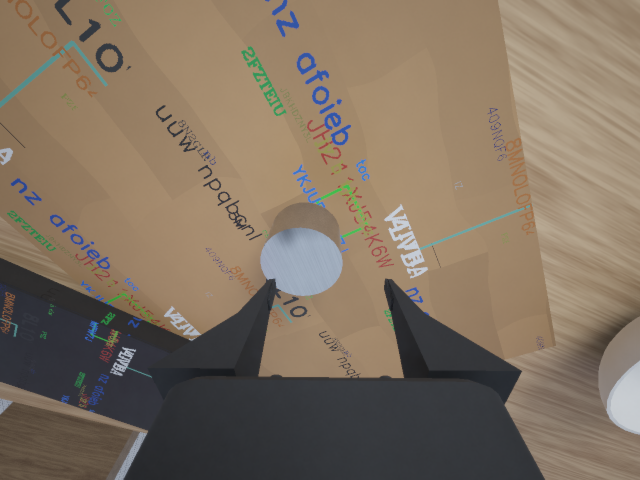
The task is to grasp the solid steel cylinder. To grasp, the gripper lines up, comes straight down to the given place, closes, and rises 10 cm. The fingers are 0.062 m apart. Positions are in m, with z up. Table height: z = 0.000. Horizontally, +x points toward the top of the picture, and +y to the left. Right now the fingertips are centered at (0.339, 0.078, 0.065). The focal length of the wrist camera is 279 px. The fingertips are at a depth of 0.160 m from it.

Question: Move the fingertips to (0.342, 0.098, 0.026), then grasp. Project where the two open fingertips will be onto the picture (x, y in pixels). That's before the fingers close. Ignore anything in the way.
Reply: (257, 244) and (346, 243)

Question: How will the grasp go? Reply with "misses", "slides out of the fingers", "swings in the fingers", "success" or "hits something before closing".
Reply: success

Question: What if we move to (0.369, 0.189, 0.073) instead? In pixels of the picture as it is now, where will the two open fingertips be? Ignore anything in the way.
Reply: (52, 243) and (171, 242)

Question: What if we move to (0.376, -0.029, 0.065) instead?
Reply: (482, 228) and (610, 227)

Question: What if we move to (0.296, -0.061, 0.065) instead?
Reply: (496, 340) and (596, 341)

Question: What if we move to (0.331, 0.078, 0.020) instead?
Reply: (287, 253) and (372, 253)

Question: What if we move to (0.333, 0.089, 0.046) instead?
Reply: (265, 272) and (361, 272)

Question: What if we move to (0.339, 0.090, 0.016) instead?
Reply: (271, 240) and (356, 240)

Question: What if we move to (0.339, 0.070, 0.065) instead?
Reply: (290, 283) and (399, 283)
